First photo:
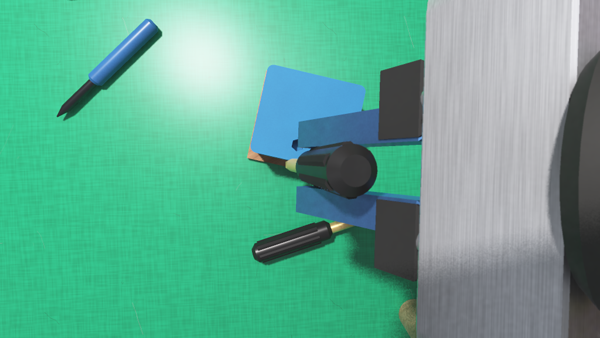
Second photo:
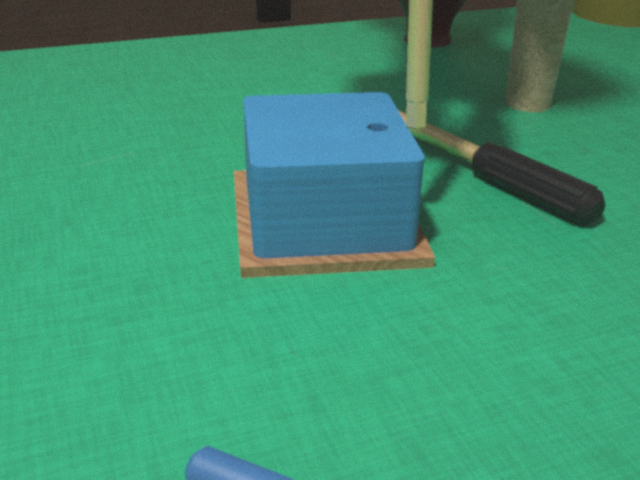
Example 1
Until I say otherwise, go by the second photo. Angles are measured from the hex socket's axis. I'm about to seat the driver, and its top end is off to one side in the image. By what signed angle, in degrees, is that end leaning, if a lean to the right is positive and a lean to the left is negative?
-3°
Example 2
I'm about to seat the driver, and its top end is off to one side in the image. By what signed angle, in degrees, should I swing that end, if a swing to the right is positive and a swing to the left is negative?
3°
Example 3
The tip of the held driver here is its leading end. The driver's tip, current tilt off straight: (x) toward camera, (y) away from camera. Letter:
x
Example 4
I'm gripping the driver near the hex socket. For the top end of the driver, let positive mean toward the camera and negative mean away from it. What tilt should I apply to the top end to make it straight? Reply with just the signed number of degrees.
7
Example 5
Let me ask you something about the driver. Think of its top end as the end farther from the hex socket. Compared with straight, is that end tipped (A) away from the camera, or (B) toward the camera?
A
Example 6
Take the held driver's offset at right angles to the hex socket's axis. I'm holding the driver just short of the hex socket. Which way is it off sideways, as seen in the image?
Right.
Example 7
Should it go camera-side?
Yes.
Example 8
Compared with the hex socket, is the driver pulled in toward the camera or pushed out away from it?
Pushed out
